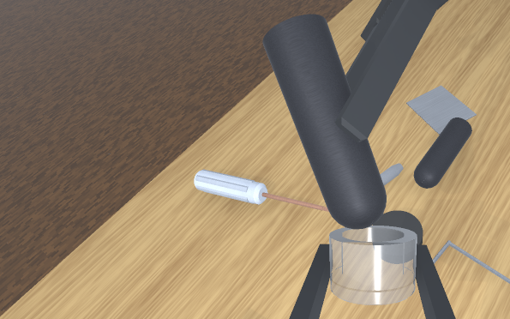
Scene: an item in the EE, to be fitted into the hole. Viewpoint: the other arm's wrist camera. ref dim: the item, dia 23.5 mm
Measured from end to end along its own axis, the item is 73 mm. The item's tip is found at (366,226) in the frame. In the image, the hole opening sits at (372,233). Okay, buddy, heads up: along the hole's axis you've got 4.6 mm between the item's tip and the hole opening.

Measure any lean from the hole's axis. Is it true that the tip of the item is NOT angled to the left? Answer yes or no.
yes
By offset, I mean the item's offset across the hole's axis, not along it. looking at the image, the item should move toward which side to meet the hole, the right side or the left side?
the right side
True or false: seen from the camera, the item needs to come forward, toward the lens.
False
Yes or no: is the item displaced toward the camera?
Yes
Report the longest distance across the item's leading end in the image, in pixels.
12 px
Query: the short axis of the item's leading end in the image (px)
2 px
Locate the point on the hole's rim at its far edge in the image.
(372,227)
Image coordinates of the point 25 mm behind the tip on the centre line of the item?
(344,166)
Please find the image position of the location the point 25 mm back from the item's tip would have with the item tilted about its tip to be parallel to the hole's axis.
(366,162)
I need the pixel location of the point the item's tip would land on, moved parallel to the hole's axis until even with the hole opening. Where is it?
(366,237)
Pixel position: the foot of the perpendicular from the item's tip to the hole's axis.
(373,223)
